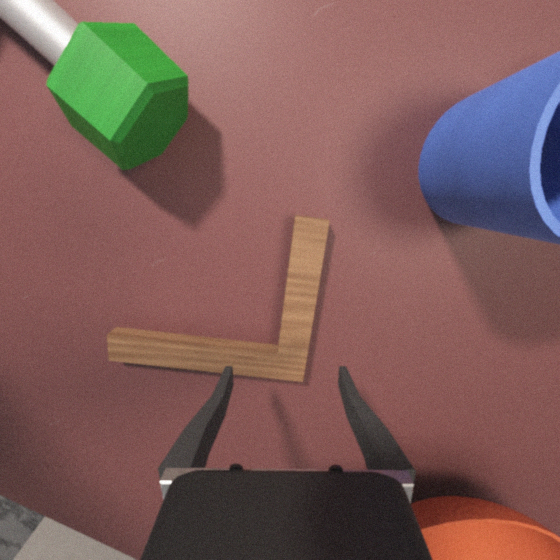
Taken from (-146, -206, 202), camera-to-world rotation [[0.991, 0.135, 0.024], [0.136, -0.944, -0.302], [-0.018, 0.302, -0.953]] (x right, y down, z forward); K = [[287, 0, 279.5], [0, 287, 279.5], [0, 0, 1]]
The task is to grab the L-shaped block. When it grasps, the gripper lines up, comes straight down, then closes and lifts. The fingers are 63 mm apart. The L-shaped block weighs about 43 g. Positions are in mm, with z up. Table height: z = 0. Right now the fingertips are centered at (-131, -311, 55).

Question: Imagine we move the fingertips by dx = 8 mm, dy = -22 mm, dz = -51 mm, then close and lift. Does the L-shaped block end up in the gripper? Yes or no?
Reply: No
